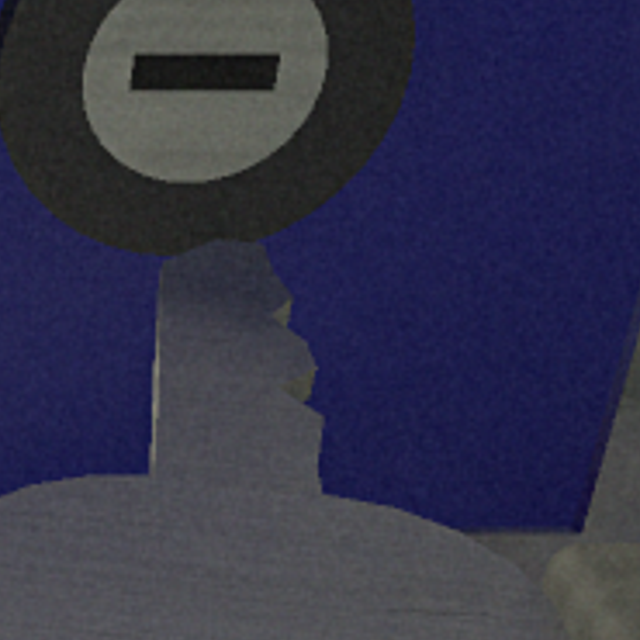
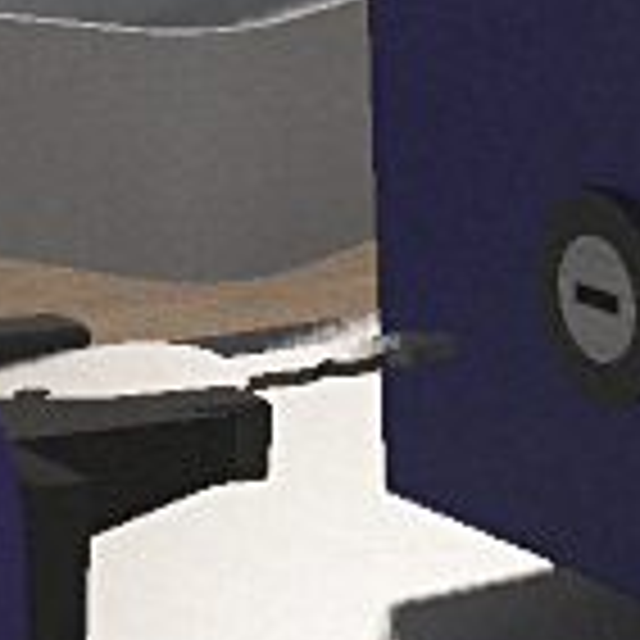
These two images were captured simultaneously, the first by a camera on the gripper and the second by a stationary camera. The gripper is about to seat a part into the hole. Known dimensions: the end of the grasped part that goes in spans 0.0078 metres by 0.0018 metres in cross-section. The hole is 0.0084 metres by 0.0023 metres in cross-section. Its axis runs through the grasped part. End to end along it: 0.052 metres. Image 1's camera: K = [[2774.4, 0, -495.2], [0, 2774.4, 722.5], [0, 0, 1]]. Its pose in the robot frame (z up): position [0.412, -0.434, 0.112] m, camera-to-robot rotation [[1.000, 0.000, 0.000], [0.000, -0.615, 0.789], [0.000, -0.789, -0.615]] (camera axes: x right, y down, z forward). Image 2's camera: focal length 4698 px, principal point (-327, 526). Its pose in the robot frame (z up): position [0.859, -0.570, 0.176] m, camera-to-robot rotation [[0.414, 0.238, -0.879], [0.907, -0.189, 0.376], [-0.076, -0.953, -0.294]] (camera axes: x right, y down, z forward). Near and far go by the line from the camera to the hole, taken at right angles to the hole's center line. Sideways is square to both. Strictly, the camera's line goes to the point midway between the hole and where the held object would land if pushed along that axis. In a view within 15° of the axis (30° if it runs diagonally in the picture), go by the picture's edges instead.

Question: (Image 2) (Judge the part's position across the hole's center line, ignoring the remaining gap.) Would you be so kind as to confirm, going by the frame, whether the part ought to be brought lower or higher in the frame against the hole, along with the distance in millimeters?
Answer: Higher, 1.6 mm

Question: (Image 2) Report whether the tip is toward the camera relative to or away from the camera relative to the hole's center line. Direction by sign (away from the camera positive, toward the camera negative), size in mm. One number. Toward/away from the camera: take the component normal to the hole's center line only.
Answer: 2.1

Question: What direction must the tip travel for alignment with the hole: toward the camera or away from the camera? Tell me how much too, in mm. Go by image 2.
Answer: toward, 2.1 mm

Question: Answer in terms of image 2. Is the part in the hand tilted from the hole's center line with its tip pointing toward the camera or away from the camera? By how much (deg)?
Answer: toward, 11.2°

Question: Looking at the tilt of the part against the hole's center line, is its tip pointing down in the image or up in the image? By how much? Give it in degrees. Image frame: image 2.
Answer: down, 3.1°

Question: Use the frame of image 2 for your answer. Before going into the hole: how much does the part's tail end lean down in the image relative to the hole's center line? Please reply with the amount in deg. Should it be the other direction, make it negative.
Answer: -3.1
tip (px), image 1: (237, 256)
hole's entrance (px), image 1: (204, 71)
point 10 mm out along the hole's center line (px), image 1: (241, 151)
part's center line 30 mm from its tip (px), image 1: (238, 581)
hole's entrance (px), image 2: (596, 298)
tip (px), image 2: (449, 344)
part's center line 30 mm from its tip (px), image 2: (180, 384)
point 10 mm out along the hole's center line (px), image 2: (518, 314)
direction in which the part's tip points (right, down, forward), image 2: [0.97, -0.15, 0.19]
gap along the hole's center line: 17.8 mm
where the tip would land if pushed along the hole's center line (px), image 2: (589, 315)
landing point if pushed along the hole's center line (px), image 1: (172, 107)

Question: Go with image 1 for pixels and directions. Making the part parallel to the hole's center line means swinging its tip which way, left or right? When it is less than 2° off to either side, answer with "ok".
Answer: left

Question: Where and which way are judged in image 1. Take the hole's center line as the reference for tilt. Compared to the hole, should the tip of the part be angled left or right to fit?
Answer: Left.
